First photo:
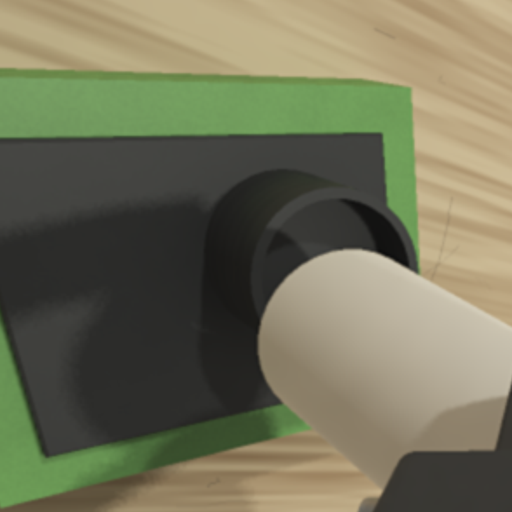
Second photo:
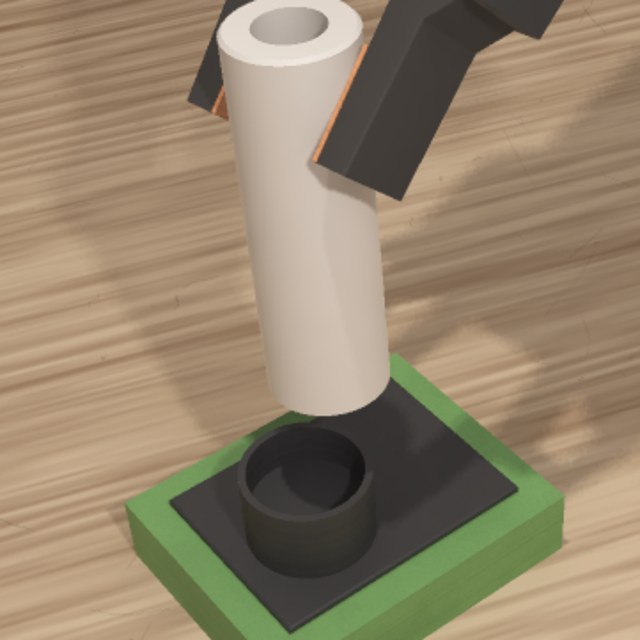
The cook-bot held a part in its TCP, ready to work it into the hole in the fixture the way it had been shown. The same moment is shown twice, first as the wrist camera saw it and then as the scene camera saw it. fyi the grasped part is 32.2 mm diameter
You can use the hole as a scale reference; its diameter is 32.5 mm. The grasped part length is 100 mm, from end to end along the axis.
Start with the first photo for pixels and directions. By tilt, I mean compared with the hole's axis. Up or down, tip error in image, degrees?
Up 3°
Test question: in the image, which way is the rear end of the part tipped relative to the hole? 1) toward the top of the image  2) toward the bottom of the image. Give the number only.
2
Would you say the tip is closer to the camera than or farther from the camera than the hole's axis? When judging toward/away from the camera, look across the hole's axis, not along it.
closer
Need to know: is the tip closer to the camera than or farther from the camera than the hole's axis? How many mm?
closer, 8 mm
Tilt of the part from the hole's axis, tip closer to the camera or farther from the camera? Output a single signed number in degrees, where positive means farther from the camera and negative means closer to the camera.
-1
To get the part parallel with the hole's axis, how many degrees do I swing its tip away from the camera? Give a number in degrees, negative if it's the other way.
1
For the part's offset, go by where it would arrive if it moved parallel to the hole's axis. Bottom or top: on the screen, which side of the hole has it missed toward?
bottom
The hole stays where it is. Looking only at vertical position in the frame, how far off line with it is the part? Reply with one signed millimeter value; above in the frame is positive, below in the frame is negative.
-9 mm
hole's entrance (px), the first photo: (340, 280)
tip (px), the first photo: (348, 339)
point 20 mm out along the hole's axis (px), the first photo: (391, 304)
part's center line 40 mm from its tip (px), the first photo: (475, 428)
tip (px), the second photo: (329, 375)
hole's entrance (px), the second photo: (305, 470)
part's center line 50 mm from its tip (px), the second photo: (310, 216)
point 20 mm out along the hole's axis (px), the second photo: (299, 417)
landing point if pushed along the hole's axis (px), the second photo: (334, 443)
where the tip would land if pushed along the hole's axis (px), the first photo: (285, 303)
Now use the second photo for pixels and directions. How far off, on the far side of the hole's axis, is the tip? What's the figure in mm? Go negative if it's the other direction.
9
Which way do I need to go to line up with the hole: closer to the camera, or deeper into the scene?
Closer to the camera.
